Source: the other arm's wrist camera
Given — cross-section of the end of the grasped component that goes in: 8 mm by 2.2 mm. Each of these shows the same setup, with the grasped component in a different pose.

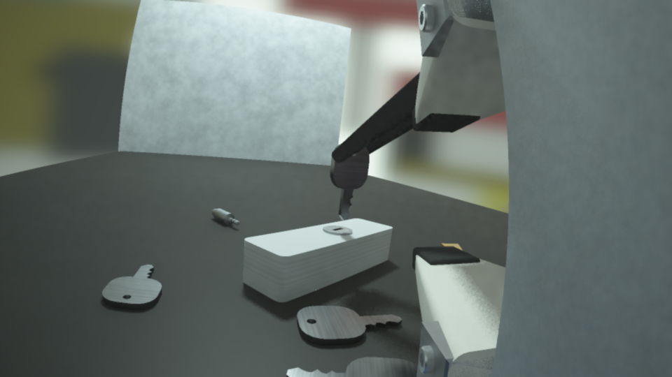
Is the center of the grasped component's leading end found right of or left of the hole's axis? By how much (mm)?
3.1 mm right
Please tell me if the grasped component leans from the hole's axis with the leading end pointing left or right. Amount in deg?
0°

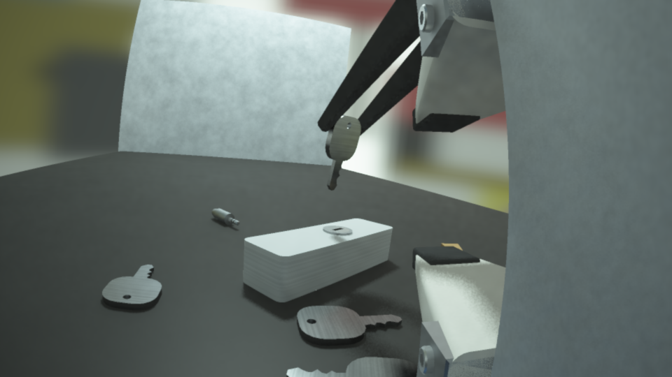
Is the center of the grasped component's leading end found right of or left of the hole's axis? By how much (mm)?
6.5 mm left
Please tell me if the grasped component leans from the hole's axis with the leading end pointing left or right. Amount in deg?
7° left

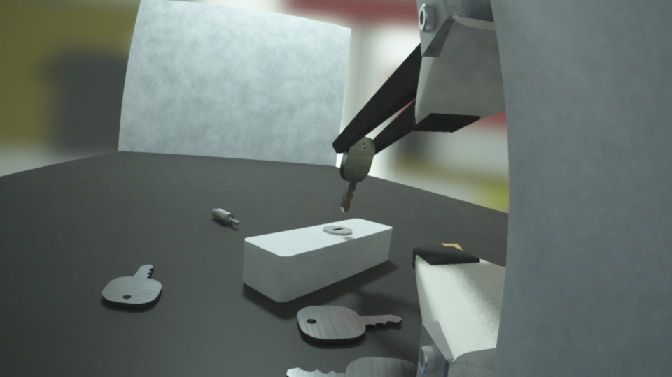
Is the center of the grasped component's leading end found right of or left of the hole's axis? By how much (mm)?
2.7 mm right
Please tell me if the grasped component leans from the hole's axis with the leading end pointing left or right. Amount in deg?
8° left

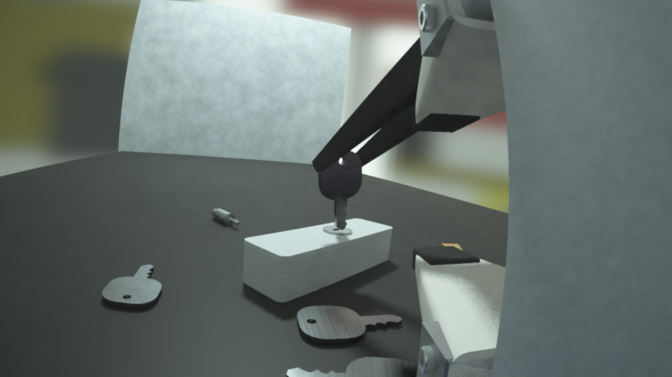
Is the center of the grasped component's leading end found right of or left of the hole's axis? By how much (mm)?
2.2 mm right
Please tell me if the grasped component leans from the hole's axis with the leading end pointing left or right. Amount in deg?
7° right

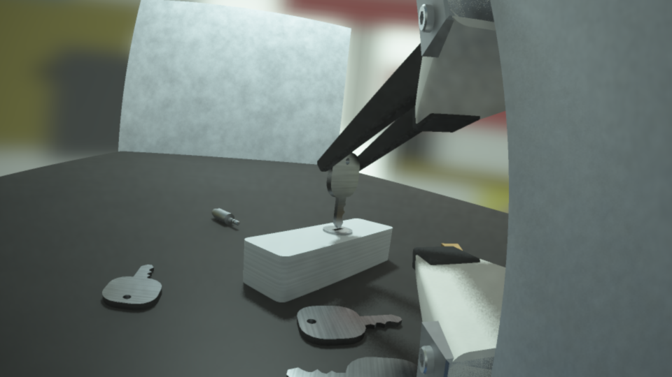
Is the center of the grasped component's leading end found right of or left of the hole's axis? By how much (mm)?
0.0 mm
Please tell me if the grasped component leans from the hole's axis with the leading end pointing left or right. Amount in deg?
0°

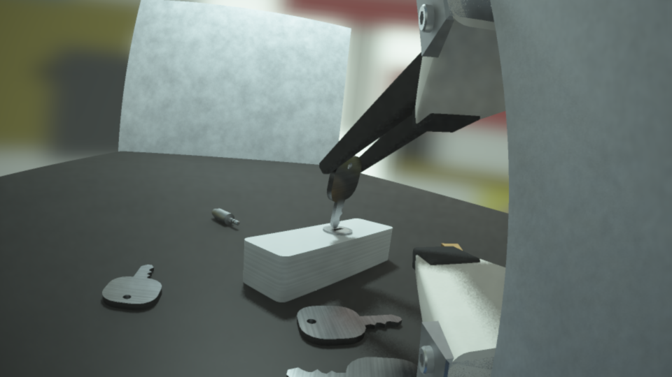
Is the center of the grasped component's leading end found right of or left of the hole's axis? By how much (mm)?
2.1 mm left
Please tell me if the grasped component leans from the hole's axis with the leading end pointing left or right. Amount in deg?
5° left

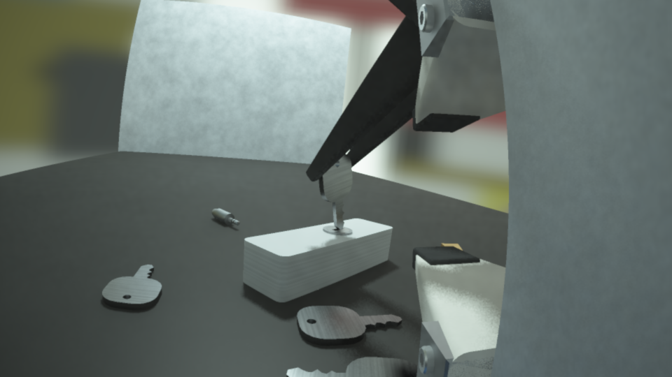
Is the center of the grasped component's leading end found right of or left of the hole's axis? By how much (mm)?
1.3 mm right
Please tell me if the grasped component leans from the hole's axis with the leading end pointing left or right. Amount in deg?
10° right

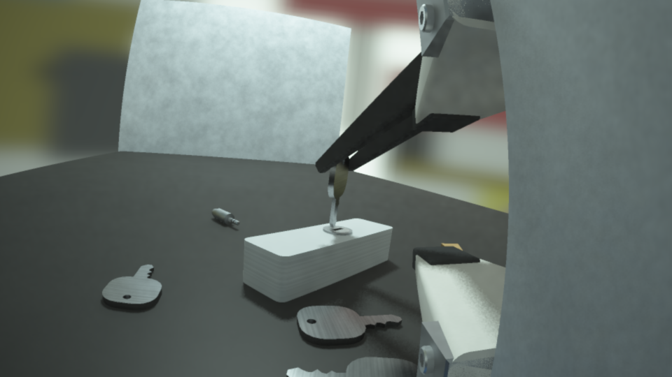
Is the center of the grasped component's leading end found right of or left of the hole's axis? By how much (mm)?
3.3 mm left
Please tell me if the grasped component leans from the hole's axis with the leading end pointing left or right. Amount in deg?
1° left
